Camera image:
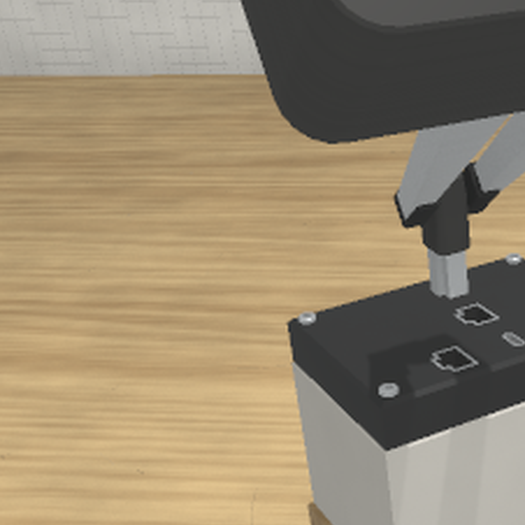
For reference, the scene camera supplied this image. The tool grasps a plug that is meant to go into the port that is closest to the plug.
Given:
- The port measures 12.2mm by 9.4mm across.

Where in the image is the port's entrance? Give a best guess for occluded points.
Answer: (454, 358)
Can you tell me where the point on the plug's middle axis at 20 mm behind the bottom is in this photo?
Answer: (445, 230)
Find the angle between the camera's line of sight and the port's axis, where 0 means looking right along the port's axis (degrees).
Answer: 61.6
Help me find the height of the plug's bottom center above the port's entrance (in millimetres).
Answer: 22
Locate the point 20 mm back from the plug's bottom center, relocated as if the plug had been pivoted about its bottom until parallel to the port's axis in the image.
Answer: (446, 229)
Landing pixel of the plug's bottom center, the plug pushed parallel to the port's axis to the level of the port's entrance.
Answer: (454, 350)
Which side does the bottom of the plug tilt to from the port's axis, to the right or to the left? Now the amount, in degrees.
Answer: 1.1 degrees right
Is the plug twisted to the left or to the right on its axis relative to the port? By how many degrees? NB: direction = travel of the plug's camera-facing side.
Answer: Unclear from this view: probably between 9.0 degrees left and 21.0 degrees right. I'd look again from closer, or from another side.
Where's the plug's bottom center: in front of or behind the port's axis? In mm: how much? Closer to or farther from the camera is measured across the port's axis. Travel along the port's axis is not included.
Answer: 6 mm behind
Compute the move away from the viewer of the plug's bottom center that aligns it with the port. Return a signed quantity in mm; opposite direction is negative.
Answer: -6
